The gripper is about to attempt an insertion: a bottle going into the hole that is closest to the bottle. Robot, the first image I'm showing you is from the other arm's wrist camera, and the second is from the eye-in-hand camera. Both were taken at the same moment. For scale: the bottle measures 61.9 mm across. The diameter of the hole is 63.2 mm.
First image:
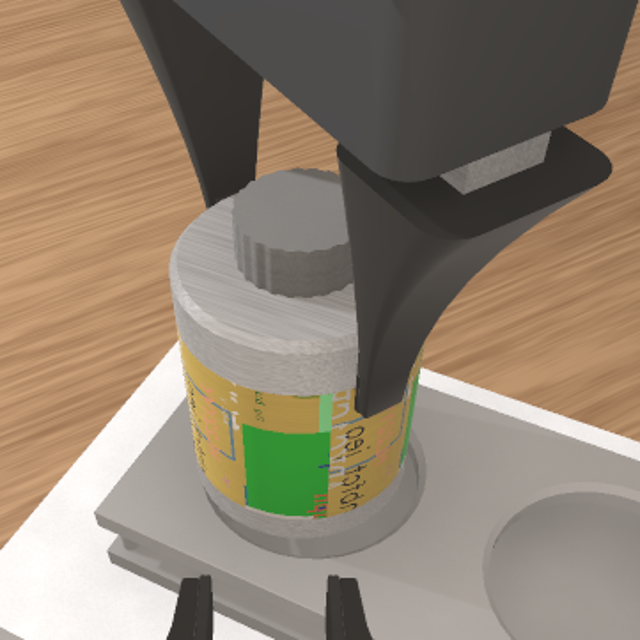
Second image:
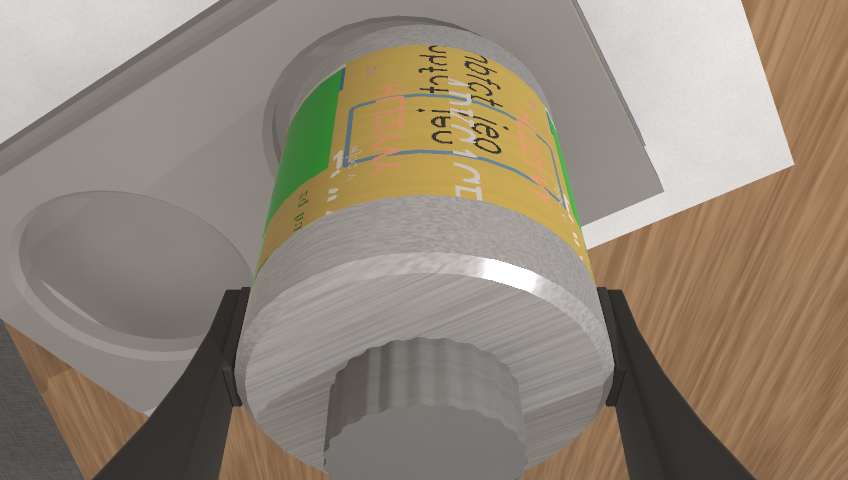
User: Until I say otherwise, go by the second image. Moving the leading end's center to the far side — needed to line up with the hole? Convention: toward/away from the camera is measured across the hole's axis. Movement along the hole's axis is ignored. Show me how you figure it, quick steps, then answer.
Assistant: The second image: leading end at x=421, y=143, hole at x=404, y=149
The first image: leading end at x=300, y=457, hole at x=313, y=464
Let g be the gap along the axis, d the offset away from the second image's camera, and s the offset to the right in the second image
s ≈ 4.1 mm
In the second image it looks -1.5 mm out along the axis: 0.57 g + 0.82 d - 0.02 s = -1.5
In the first image it looks -3.9 mm across the axis (right is positive): 0.85 d - 0.53 s = -3.9
Solving: g = 0.4 mm, d = -2.0 mm
=> yes

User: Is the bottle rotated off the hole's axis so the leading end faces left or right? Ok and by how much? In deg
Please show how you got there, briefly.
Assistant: Leading end at x=421, y=143
50 mm back along its center line: x=423, y=296
If it were straight, that would be at x=421, y=295
The difference has a component of 1.6 px right
At about 5.37 px/mm, that's 1.6 / 5.37 = 0.3 mm
Its back end leans asin(0.3 / 50) = 0° that way
=> 0°
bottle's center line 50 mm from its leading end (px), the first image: x=301, y=329
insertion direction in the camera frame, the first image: [0.03, 0.57, 0.82]
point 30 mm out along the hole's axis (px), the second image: x=401, y=231
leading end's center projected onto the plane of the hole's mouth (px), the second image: x=421, y=142
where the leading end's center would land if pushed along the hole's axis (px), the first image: x=300, y=458

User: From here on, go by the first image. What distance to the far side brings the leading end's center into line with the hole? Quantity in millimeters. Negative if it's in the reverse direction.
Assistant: -2.4

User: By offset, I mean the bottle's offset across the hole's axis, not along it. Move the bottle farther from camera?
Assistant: No
